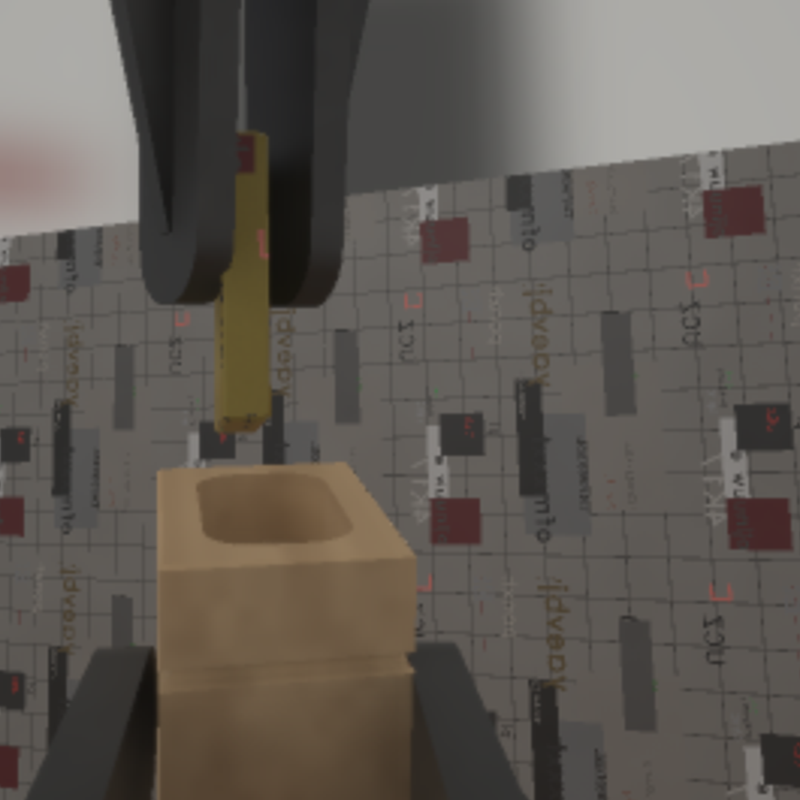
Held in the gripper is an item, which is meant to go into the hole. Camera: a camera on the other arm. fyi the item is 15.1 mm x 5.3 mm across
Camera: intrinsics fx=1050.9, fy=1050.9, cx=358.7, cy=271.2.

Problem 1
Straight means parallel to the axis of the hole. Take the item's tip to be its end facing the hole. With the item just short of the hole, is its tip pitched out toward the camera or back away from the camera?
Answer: Out toward the camera

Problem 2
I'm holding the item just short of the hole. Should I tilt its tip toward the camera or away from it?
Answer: Away from the camera.

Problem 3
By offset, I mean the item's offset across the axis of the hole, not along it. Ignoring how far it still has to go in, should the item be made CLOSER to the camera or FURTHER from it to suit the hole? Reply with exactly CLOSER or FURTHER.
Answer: CLOSER

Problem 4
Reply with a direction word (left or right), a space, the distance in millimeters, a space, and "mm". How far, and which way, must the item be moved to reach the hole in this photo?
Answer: right 3 mm

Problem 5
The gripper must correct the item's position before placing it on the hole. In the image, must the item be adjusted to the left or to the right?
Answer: To the right
